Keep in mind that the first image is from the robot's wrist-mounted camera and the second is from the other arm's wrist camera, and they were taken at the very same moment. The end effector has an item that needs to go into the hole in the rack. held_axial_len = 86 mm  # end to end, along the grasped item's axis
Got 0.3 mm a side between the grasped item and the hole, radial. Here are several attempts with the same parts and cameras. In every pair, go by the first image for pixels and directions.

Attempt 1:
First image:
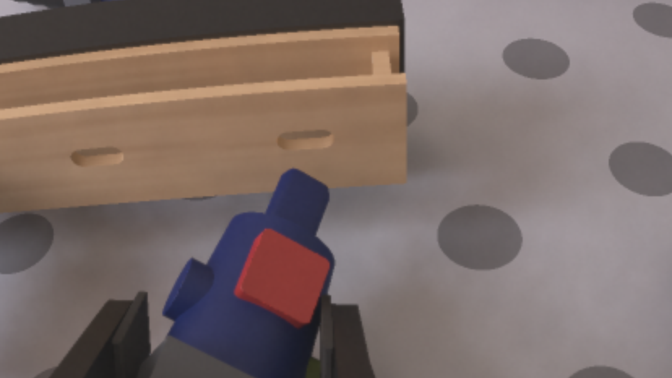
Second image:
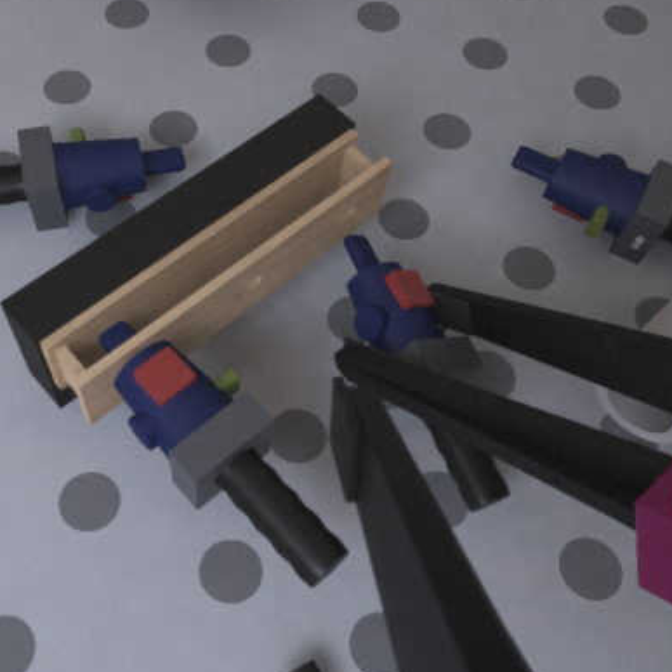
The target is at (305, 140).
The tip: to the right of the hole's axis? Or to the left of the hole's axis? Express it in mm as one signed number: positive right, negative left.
0.4

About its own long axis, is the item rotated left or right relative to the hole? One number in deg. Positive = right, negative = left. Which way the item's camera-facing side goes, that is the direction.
32

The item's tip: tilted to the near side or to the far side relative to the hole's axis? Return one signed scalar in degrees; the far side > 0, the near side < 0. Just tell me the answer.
-7

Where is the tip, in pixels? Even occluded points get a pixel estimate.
(308, 180)

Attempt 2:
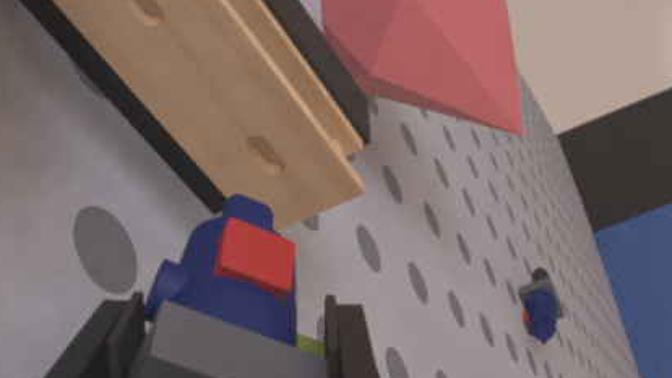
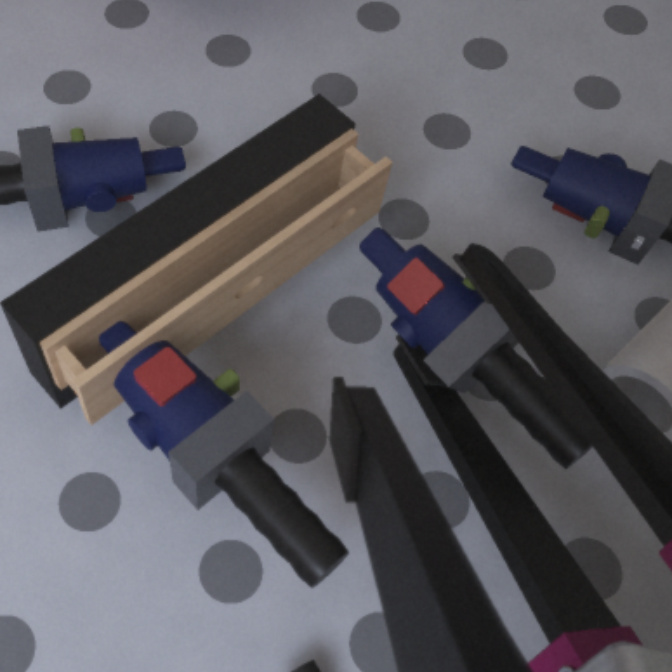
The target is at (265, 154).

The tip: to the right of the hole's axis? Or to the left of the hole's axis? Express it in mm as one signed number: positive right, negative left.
-1.8

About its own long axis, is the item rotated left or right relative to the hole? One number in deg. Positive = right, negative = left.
-33

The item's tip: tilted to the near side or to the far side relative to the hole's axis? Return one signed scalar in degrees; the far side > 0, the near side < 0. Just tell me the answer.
5

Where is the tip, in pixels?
(250, 205)

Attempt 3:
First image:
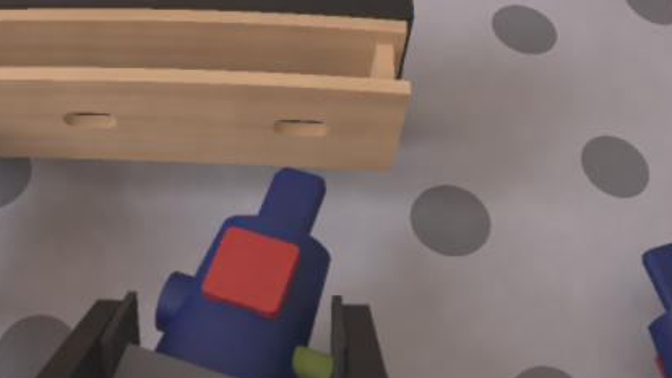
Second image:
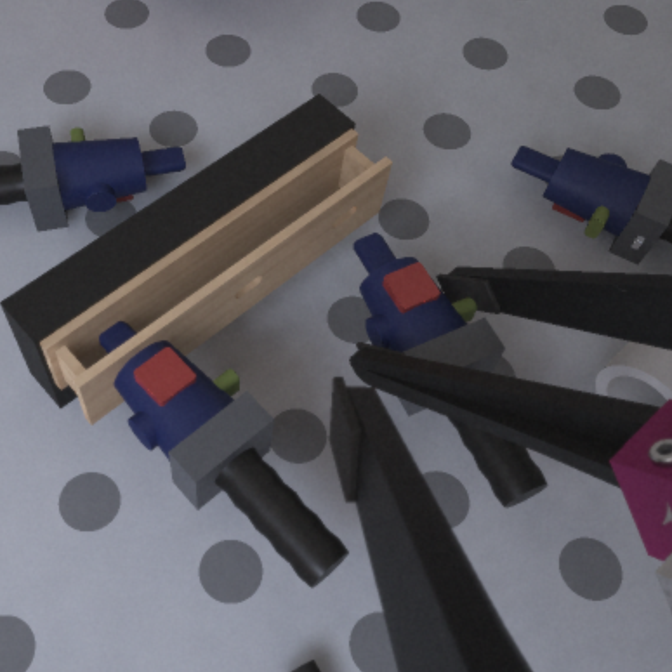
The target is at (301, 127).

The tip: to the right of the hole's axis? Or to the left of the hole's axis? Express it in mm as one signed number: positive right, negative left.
0.6

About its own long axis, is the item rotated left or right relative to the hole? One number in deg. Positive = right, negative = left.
-3

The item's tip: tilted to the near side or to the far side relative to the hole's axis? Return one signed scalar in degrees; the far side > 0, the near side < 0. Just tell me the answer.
0

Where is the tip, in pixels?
(303, 176)

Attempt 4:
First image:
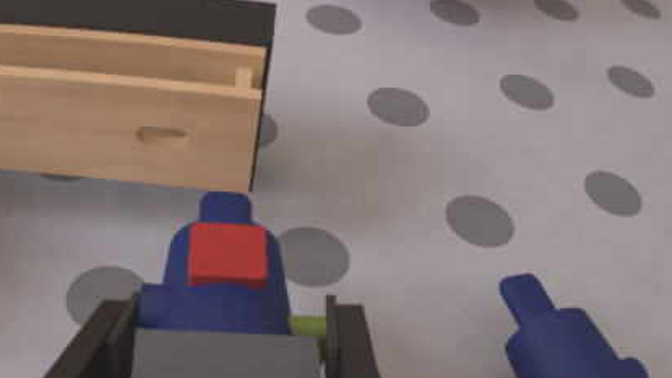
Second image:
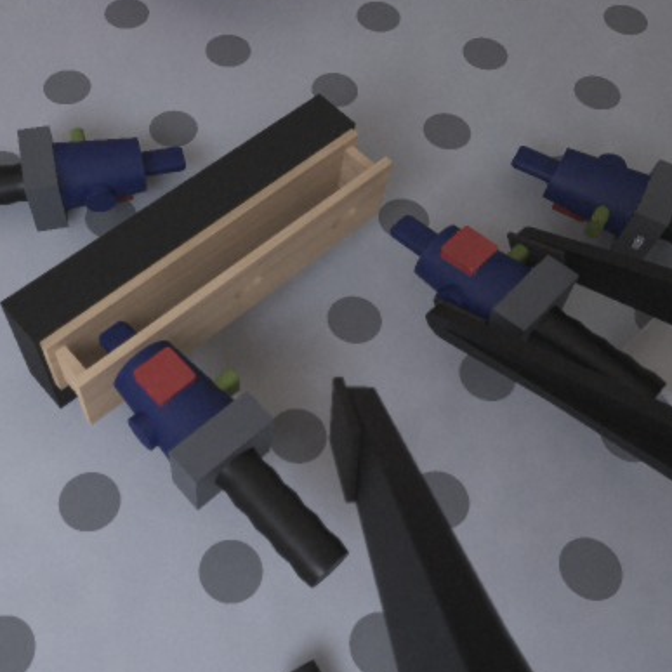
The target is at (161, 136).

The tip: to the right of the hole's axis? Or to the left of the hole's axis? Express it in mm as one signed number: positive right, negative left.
13.7

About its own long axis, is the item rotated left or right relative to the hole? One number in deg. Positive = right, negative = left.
-1

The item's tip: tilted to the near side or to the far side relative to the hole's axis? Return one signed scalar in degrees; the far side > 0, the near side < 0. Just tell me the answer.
5

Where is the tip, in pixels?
(226, 198)

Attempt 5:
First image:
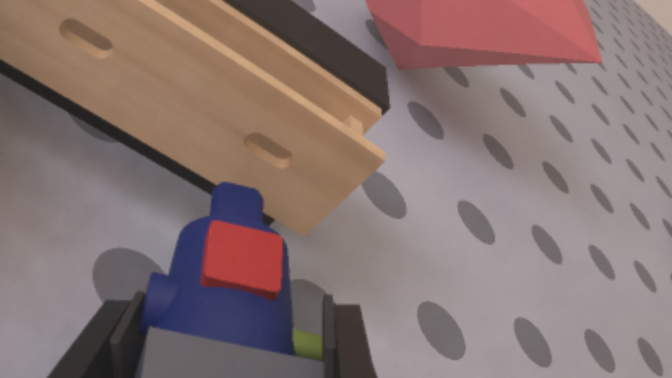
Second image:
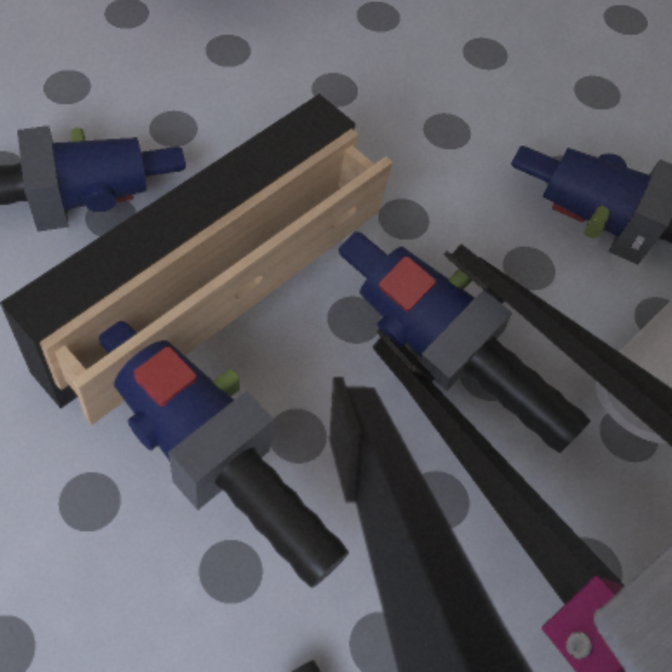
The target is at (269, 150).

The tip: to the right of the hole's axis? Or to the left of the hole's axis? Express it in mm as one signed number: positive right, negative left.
-4.6

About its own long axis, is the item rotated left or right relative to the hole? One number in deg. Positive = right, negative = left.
-20

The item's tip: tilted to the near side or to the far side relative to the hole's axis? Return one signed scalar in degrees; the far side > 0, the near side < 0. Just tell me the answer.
-4

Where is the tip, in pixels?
(238, 191)

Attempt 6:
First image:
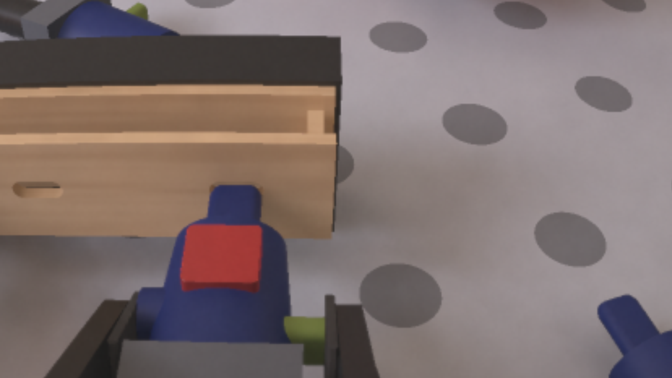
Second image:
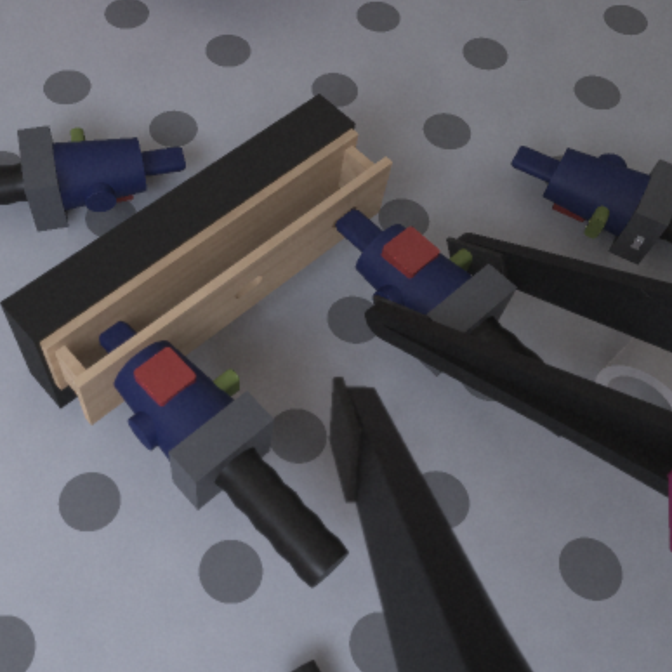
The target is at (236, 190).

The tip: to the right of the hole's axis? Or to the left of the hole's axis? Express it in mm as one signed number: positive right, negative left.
0.0

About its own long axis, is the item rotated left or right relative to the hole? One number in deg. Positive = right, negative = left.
0

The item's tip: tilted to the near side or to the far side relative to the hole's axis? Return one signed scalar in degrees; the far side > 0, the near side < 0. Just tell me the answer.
0

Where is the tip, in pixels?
(236, 191)
